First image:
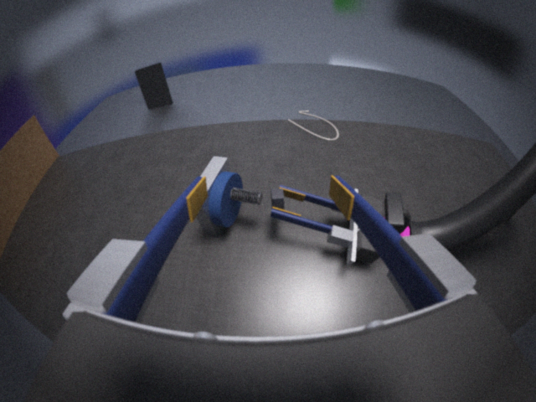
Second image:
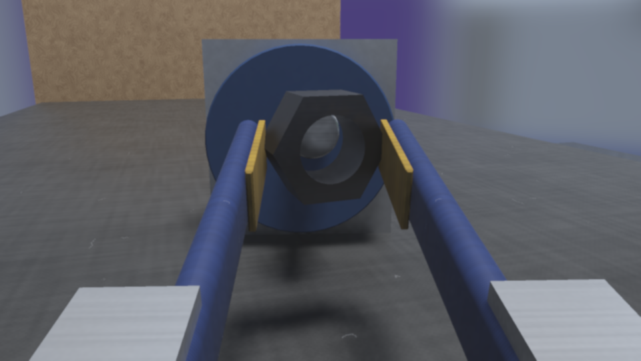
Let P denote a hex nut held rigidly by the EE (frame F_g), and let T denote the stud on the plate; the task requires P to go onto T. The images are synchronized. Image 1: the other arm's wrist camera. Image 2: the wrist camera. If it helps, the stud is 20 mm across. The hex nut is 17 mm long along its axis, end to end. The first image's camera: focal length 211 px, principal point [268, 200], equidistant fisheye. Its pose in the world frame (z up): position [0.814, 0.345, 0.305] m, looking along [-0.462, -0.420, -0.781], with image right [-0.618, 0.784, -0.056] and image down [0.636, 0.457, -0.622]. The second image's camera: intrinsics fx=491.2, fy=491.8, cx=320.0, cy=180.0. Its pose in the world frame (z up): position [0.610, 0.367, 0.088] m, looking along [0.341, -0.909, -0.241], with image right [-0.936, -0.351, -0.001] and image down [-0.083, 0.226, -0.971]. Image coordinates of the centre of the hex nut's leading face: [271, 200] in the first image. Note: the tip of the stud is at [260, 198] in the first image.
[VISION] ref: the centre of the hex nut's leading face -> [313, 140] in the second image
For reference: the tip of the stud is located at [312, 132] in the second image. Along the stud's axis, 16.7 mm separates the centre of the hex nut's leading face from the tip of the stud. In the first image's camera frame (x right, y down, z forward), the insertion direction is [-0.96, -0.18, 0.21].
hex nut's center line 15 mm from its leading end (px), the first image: [281, 200]
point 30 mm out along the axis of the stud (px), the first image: [280, 202]
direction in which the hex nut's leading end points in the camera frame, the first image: [-1.00, 0.06, -0.01]
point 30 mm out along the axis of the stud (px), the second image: [314, 147]
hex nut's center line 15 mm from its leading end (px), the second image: [330, 148]
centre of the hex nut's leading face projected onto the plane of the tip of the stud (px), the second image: [312, 132]
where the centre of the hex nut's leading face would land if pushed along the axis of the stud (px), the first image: [260, 198]
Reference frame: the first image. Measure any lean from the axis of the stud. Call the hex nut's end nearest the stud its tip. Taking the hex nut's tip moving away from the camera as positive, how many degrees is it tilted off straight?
-13°
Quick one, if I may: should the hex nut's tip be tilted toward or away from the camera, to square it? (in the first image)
Away
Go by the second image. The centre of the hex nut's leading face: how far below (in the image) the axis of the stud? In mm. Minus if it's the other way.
0
